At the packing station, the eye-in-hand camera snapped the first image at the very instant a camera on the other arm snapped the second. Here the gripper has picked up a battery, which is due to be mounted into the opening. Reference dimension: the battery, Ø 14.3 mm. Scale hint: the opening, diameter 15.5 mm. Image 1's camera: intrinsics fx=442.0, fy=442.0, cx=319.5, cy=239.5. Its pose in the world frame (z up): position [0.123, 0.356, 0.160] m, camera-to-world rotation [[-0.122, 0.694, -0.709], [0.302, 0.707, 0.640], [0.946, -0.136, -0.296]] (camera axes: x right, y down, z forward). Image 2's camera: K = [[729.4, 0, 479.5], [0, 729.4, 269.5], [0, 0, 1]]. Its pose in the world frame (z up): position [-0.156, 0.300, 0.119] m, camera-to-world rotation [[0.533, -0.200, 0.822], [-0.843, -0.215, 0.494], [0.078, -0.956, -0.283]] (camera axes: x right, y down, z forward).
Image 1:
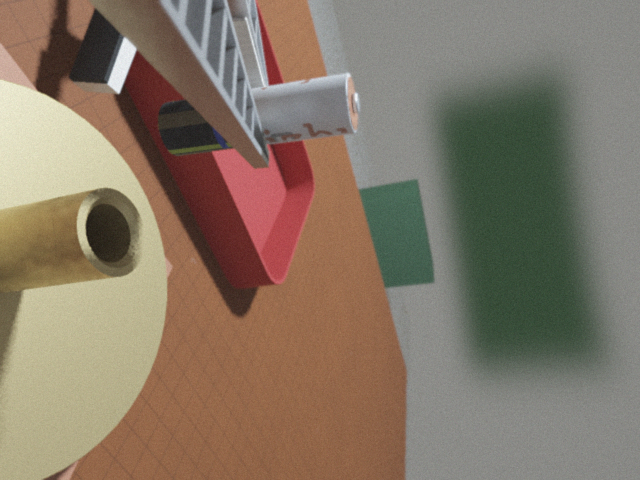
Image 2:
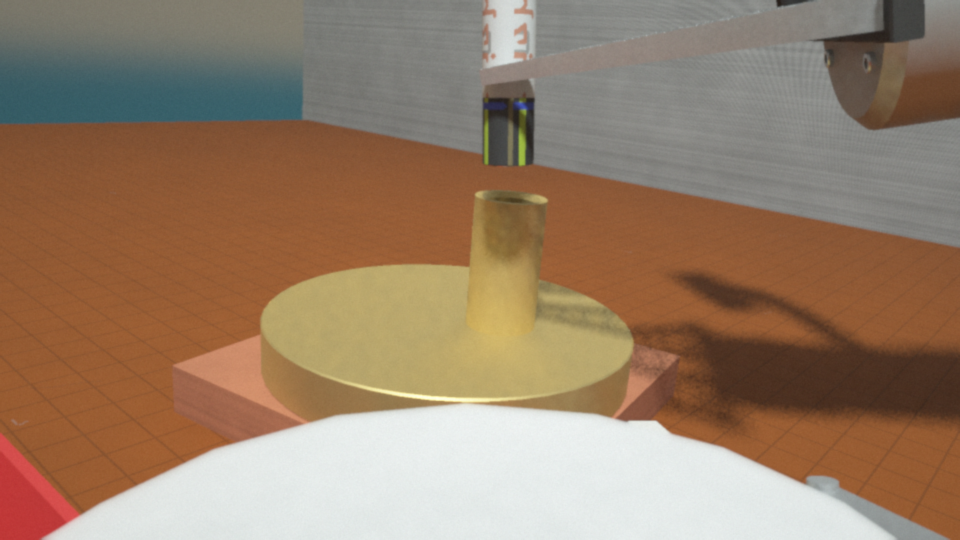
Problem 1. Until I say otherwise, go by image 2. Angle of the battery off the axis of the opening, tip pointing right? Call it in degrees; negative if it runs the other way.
4.6
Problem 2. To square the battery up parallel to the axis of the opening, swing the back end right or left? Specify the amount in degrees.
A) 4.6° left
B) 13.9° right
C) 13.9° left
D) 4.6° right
D
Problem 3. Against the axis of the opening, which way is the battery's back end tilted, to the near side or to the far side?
far side
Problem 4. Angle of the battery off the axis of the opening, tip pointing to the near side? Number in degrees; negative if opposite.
2.7
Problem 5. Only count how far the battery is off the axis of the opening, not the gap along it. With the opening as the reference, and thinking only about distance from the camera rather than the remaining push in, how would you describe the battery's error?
Closer to the camera than the target
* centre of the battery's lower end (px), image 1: (172, 129)
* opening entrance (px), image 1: (114, 232)
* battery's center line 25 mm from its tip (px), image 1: (258, 117)
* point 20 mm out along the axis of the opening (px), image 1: (180, 220)
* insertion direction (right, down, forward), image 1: [-0.95, 0.14, 0.30]
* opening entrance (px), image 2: (511, 197)
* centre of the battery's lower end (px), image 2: (507, 164)
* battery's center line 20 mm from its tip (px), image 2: (508, 90)
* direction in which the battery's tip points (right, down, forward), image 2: [0.00, 0.97, 0.23]
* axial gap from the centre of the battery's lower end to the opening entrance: 0.0143 m
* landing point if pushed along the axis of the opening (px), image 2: (503, 214)
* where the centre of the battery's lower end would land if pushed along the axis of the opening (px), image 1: (129, 140)
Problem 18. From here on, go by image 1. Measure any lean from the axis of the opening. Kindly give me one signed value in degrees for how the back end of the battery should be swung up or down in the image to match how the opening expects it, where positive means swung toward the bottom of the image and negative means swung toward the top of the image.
-4.7°
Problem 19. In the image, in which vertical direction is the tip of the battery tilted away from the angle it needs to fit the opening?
Up
